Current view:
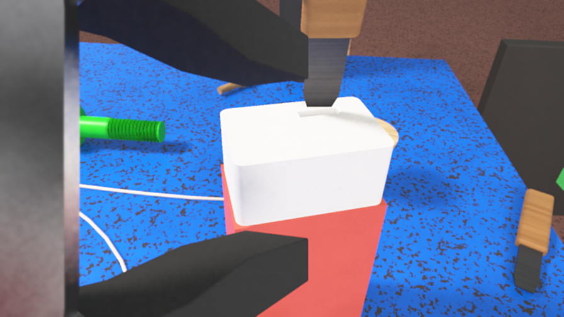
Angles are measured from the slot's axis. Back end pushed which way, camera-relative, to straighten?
Away from the camera.

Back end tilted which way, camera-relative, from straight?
Toward the camera.

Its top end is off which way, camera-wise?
Toward the camera.

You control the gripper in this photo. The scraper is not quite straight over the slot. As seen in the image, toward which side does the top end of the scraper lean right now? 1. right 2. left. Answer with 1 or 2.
1

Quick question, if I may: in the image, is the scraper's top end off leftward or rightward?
It is off 2° rightward.

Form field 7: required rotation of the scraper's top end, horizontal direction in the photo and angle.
Left, 2°

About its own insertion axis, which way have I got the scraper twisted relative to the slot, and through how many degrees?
Clockwise, through 13 degrees.

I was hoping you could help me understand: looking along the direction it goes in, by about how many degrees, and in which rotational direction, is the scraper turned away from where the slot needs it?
13° clockwise

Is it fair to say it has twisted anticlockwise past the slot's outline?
No
